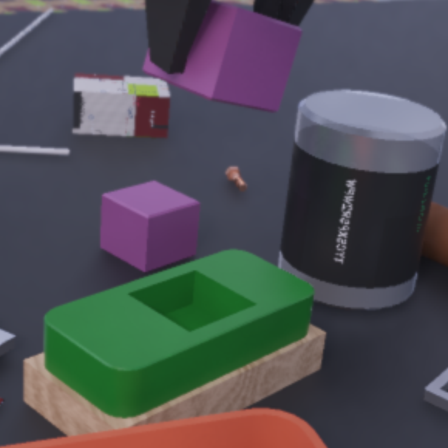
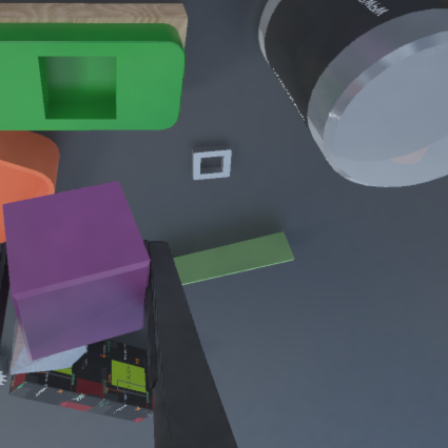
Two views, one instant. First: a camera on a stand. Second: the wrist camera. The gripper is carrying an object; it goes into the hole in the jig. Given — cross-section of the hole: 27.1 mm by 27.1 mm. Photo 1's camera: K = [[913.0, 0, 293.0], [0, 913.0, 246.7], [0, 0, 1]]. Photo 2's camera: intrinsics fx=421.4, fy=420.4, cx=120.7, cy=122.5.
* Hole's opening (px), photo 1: (192, 299)
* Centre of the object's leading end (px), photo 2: (65, 226)
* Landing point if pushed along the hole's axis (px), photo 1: (192, 298)
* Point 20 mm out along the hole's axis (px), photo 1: (198, 237)

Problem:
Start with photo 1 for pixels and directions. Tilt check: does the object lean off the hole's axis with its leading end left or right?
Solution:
Left

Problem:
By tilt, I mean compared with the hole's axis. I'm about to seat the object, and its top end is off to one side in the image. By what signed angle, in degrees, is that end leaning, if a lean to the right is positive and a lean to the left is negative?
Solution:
11°
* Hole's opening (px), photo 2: (79, 89)

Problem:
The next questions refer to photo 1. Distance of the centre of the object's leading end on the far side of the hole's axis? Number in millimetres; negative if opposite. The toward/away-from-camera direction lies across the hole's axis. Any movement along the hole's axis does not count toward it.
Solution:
0.2

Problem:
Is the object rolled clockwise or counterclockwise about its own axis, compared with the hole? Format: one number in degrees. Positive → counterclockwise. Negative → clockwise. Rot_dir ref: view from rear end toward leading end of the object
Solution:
0

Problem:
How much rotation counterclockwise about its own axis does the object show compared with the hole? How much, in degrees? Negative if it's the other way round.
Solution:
0
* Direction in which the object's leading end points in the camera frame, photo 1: [-0.30, 0.93, 0.22]
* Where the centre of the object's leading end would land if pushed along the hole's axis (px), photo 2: (79, 89)
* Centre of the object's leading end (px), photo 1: (210, 93)
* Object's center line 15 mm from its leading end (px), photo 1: (226, 38)
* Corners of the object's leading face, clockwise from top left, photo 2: (6, 203), (114, 181), (114, 245), (21, 267)
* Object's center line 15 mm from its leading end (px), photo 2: (78, 280)
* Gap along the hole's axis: 62.1 mm

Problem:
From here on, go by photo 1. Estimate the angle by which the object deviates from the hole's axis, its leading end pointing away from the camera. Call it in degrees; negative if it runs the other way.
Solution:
-10

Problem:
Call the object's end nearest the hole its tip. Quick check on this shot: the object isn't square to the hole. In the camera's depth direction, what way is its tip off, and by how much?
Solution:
Toward the camera, 10°
